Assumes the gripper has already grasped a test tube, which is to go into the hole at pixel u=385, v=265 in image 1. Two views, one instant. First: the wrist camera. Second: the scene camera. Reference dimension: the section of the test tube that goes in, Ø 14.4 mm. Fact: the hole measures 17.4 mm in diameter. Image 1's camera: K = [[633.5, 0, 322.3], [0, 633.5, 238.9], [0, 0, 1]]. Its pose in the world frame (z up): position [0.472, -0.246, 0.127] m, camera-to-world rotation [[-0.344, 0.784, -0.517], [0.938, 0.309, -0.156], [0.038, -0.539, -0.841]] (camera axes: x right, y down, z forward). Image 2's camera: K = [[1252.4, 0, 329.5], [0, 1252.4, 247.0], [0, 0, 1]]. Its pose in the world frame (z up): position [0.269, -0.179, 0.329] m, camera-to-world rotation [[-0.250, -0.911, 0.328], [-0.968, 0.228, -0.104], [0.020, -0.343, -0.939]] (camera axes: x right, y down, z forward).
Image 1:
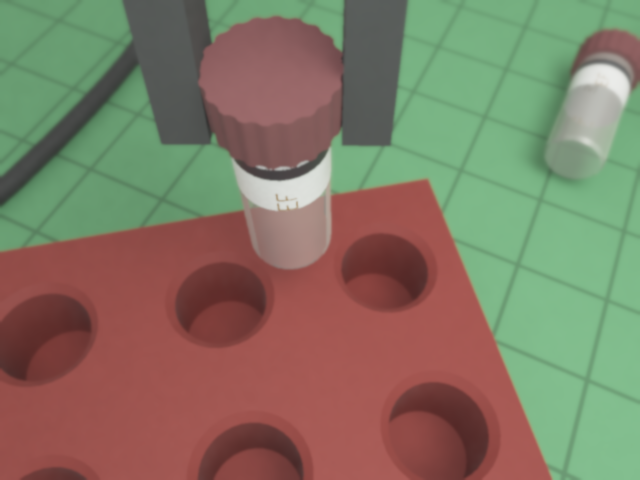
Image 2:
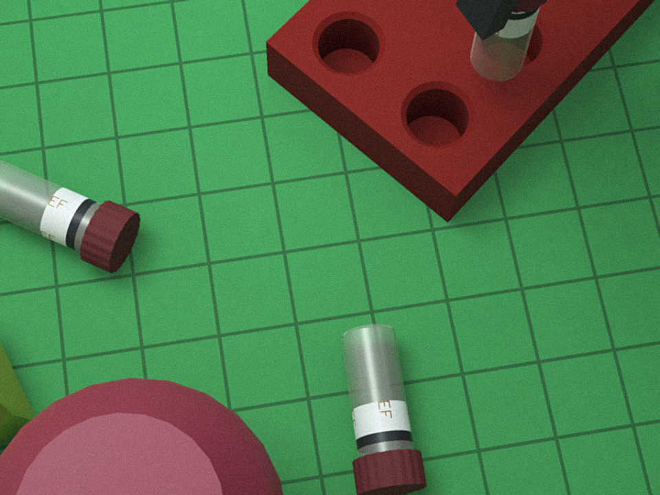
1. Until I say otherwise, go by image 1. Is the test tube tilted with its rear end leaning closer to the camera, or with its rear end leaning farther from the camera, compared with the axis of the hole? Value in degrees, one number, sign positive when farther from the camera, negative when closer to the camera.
-4.4
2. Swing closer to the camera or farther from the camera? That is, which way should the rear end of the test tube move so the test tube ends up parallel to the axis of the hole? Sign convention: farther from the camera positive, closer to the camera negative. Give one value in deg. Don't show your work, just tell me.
4.4
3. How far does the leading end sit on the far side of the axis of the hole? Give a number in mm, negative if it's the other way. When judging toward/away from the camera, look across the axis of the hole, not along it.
-2.6
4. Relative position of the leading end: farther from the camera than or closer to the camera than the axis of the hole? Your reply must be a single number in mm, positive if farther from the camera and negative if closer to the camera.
-2.6
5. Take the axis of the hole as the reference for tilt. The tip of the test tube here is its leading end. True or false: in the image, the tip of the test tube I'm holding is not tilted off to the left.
True
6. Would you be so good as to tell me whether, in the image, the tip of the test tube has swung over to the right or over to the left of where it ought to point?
It has swung 2.4° over to the right.
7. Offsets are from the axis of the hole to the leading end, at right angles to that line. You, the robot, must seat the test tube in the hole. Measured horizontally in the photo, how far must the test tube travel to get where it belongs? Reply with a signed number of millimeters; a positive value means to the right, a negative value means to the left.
+18.3 mm
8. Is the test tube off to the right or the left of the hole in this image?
The left
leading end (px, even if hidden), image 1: [291, 235]
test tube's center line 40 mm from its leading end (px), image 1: [272, 81]
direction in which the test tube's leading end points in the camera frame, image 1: [0.01, 0.48, 0.88]
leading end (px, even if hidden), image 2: [496, 60]
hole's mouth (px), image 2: [438, 114]
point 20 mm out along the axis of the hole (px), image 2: [445, 80]
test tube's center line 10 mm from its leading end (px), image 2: [501, 38]
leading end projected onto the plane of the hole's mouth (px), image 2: [490, 79]
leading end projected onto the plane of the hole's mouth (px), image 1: [291, 266]
